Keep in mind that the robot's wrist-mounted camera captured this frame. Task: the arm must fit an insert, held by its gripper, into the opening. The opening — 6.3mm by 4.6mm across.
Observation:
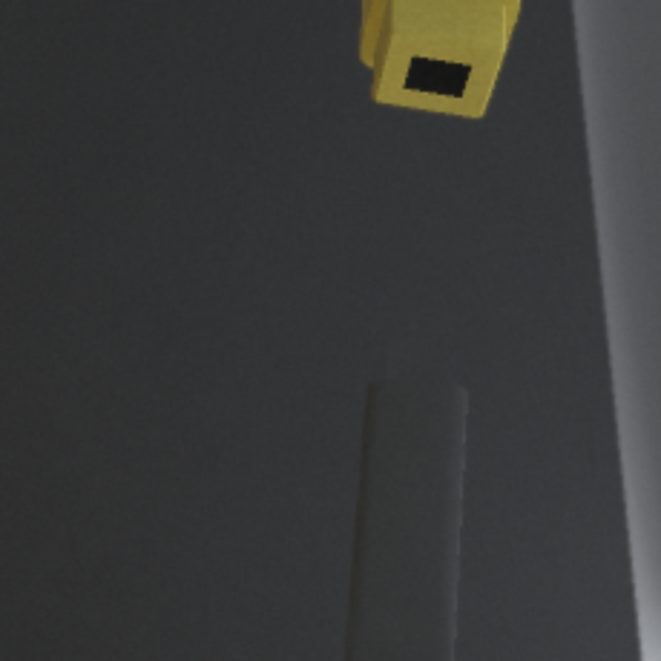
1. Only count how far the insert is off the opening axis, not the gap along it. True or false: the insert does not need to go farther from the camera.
True
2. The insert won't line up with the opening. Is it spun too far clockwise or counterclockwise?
It's spun 11° too far counterclockwise.
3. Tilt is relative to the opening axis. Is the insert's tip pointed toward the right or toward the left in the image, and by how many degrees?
Toward the right, 2°
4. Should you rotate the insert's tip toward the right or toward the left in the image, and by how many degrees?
Toward the left, 2°
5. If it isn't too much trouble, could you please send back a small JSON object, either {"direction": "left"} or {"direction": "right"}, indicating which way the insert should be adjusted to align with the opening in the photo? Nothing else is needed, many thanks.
{"direction": "right"}
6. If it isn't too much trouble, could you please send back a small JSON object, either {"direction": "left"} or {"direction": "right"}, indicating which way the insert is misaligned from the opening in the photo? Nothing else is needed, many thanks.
{"direction": "left"}
